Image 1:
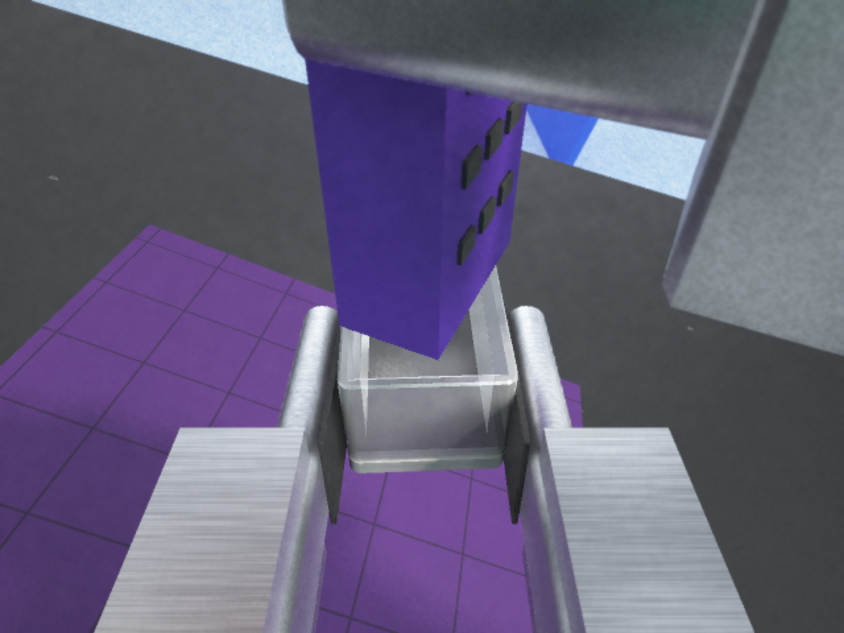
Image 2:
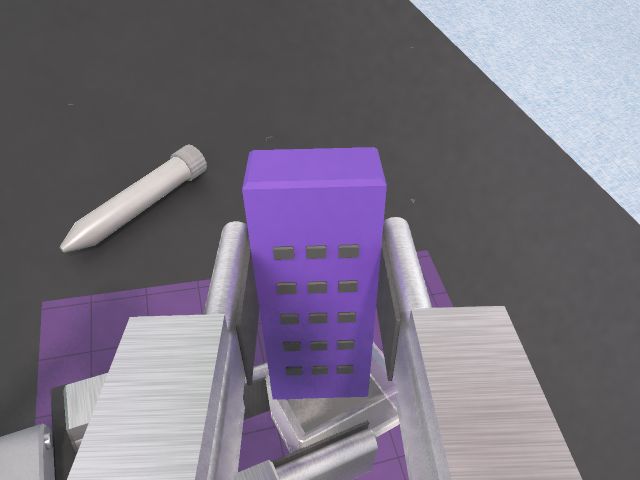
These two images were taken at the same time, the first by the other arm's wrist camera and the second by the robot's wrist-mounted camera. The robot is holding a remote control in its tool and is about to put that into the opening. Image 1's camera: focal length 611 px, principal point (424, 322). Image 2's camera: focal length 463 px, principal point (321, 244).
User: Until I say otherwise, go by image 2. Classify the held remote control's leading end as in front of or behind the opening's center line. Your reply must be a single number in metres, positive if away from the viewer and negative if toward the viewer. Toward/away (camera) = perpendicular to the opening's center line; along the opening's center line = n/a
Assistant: -0.004
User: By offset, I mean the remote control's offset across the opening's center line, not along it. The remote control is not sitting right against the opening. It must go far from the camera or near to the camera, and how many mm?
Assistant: Far from the camera, by 4 mm.
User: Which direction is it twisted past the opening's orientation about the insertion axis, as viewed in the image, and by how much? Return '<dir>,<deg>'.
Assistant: clockwise,28
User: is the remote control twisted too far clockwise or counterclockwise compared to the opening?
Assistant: clockwise
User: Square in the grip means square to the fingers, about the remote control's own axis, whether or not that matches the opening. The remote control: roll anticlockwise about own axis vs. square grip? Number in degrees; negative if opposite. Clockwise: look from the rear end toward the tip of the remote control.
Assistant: 0
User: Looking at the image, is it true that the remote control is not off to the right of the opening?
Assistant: Yes
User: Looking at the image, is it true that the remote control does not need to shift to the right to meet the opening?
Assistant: No
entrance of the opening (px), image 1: (422, 293)
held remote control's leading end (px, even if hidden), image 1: (430, 286)
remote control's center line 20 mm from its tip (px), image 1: (432, 183)
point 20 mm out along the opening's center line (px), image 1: (423, 202)
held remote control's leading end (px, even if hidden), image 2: (319, 378)
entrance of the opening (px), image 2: (335, 380)
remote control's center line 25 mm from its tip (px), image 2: (318, 331)
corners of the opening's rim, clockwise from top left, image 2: (276, 379), (362, 339), (395, 382), (304, 429)
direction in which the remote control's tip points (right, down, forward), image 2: [0.01, 0.77, 0.64]
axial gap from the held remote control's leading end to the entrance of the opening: 0.008 m
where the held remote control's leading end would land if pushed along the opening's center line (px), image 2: (320, 391)
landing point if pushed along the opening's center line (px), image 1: (430, 319)
